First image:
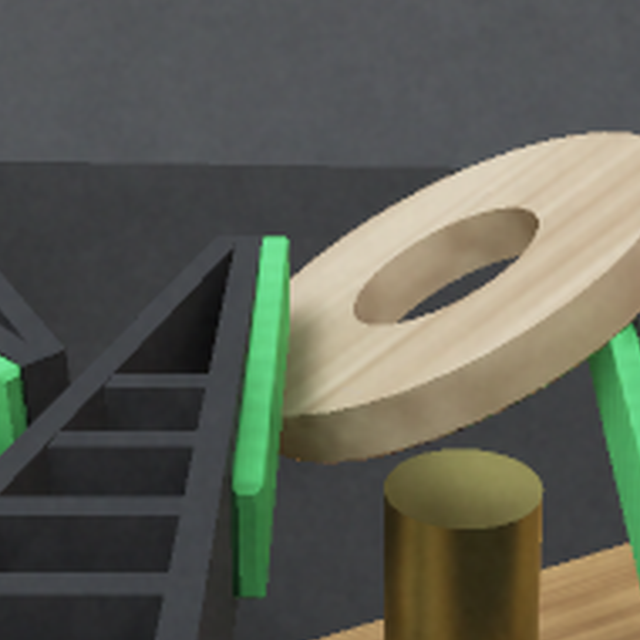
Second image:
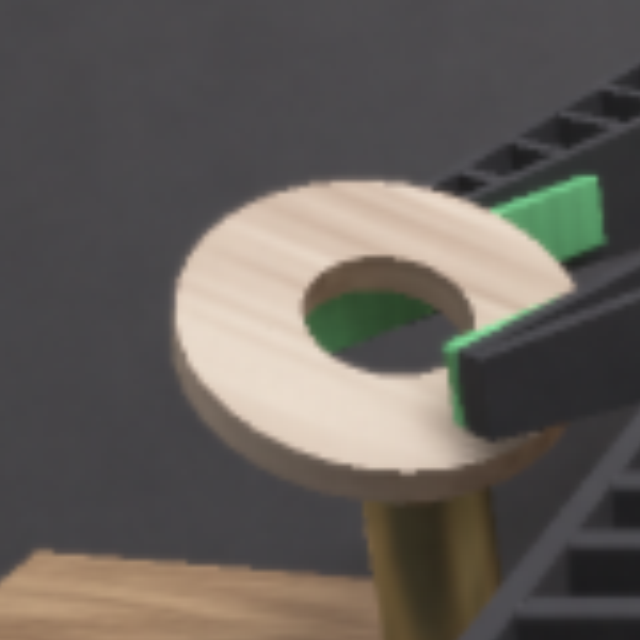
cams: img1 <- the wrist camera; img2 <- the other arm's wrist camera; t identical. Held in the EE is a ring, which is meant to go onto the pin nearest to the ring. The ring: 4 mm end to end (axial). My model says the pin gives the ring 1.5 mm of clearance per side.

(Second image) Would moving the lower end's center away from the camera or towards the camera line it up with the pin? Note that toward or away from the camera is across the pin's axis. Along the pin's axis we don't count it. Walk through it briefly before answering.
The second image: lower end at (383, 348), pin at (424, 474)
The first image: lower end at (471, 312), pin at (463, 487)
Let g be the gap along the axis, d the offset away from the second image's camera, and s the offset to the right in the second image
s ≈ -2.0 mm
In the second image it looks 11.1 mm out along the axis: 0.9 g + 0.44 d = 11.1
In the first image it looks 0.3 mm across the axis (right is positive): 0.86 d - 0.51 s = 0.3
Solving: g = 12.7 mm, d = -0.8 mm
Answer: away
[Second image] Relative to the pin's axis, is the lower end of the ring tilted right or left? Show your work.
Lower end at (383, 348)
10 mm back along its center line: (399, 262)
If it were straight, that would be at (367, 238)
The difference has a component of 28.8 px right
At about 12.37 px/mm, that's 28.8 / 12.37 = 2.3 mm
Its top leans asin(2.3 / 10) = 13° that way, so its lower end points left
Answer: left
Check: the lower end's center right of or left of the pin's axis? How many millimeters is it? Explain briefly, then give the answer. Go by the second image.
Lower end at (383, 348), pin at (424, 474)
Gap along the axis ≈ 12.7 mm
Pushed straight on, it lands at (401, 482)
Its miss has a component of 23.3 px left
Scale that way ≈ 11.64 px/mm
Offset = 23.3 / 11.64 = 2.0 mm
Answer: 2.0 mm left
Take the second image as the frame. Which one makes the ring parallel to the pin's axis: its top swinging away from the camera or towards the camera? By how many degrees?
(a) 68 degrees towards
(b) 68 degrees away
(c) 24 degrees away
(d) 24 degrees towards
c
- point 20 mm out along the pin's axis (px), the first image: (468, 227)
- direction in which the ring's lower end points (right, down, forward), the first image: [0.46, 0.84, 0.28]
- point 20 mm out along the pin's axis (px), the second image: (395, 261)
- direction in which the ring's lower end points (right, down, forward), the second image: [-0.26, 0.75, 0.61]
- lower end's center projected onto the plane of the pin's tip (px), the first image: (468, 473)
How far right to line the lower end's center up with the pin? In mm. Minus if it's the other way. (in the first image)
-0.3
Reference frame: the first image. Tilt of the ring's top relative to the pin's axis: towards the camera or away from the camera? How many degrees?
0 degrees
